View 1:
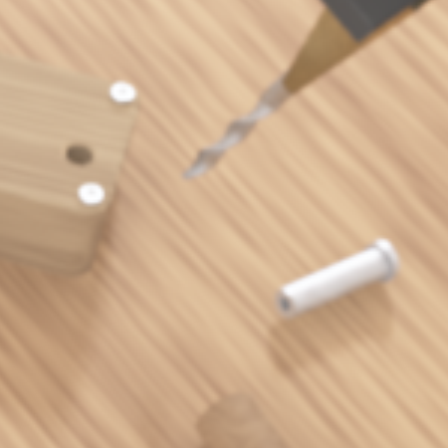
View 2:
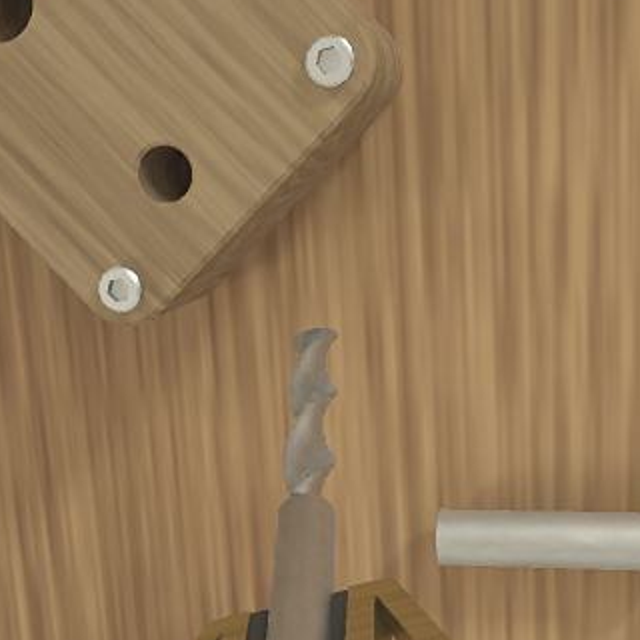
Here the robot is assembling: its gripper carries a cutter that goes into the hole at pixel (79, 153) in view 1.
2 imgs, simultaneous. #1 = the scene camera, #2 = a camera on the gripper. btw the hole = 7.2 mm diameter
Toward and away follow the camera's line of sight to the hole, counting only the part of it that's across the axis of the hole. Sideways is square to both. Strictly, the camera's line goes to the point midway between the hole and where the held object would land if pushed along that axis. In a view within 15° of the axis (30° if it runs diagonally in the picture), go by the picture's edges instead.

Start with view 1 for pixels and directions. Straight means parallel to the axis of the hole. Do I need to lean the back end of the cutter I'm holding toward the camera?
No.
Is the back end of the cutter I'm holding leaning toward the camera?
Yes.
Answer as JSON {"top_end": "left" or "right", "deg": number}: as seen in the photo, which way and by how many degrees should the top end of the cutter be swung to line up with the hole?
{"top_end": "left", "deg": 20}
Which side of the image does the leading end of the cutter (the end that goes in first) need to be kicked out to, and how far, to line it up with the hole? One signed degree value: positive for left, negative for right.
-20°
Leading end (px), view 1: (189, 174)
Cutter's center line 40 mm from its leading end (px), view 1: (280, 91)
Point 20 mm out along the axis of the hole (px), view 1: (95, 97)
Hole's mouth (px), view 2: (163, 174)
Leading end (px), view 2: (316, 337)
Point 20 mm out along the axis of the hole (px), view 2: (101, 181)
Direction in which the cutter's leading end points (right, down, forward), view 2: [0.05, -0.51, 0.86]
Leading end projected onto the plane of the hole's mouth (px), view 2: (320, 333)
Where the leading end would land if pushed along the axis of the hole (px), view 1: (187, 181)
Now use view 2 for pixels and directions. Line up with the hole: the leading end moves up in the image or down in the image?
Up
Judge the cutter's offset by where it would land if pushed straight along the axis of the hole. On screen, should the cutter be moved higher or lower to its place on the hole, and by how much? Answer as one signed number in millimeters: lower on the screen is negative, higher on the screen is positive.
+25.4 mm
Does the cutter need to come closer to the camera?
No.
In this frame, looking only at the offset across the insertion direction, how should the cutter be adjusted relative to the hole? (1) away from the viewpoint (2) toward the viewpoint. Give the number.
1
